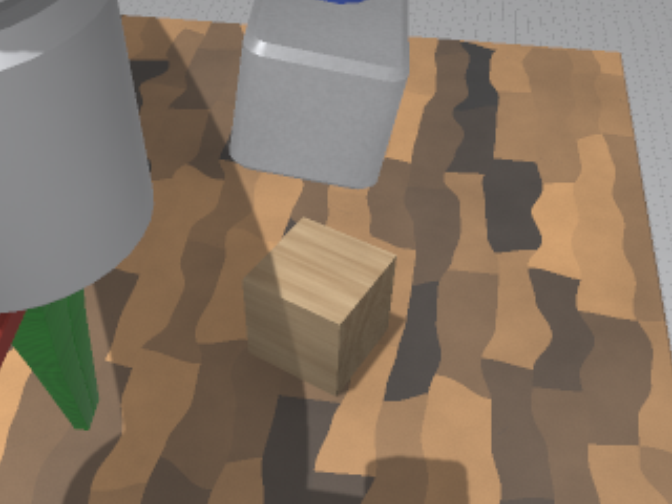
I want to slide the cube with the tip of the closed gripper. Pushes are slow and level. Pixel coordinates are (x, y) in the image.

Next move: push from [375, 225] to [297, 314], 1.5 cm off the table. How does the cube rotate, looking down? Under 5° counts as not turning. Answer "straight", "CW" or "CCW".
CCW
